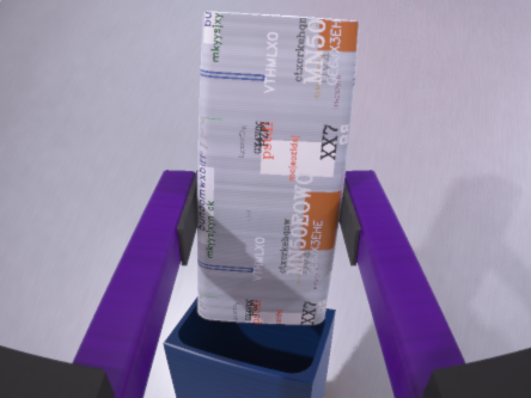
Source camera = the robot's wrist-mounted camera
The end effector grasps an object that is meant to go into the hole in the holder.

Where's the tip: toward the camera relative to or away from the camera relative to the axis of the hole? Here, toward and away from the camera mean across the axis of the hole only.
away

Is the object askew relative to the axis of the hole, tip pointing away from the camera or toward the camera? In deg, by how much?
toward, 5°

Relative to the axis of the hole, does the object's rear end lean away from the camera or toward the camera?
away

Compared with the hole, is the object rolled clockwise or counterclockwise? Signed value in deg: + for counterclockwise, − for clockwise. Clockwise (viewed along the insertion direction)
+18

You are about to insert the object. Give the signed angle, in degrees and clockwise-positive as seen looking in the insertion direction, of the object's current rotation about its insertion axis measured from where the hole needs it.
-18°
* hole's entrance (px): [252, 328]
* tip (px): [261, 298]
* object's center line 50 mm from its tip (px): [272, 142]
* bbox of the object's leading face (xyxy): [195, 273, 326, 324]
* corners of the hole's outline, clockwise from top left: [209, 286], [329, 311], [307, 377], [170, 340]
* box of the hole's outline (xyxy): [170, 286, 329, 377]
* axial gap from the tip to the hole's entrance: 5 mm
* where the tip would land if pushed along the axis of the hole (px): [261, 310]
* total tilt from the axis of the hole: 6°
